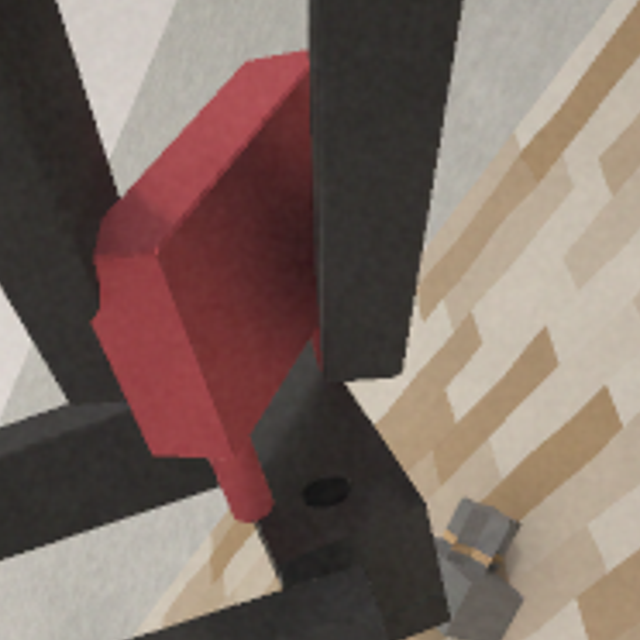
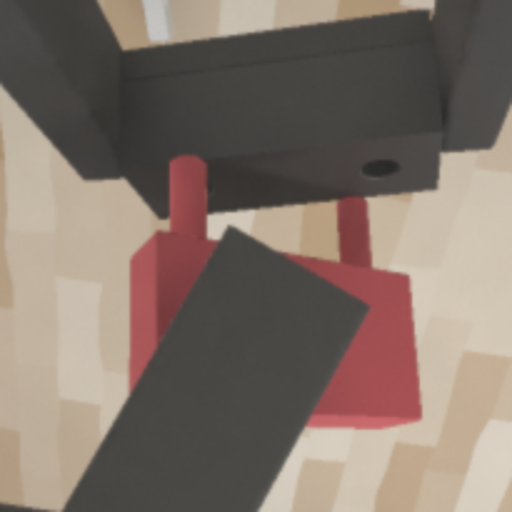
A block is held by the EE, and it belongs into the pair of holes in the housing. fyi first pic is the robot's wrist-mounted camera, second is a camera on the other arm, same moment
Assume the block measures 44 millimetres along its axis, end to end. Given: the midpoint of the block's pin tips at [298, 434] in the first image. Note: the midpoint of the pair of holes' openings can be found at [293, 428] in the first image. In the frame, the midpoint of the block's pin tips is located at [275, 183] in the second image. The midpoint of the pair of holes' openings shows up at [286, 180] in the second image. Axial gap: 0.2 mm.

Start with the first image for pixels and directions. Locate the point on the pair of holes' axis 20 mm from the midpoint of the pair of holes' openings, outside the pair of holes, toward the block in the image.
[255, 312]

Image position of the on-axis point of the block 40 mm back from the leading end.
[215, 172]

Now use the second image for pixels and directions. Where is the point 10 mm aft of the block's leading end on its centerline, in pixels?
[277, 234]

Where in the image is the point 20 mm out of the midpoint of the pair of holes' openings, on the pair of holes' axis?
[290, 285]

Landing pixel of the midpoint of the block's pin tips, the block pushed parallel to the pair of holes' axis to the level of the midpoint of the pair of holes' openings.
[275, 182]

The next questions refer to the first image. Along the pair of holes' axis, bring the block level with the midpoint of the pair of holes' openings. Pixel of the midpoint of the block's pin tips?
[298, 434]

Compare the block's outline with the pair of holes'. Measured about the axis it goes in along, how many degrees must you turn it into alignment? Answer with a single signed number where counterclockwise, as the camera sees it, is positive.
+40 degrees

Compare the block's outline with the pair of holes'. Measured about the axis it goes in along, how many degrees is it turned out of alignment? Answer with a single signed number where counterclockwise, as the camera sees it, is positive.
-40 degrees

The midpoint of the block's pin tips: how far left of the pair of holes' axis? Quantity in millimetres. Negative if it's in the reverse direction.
-1

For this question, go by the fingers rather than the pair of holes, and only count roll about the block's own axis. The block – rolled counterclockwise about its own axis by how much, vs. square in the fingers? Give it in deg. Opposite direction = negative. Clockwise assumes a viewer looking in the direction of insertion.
-25
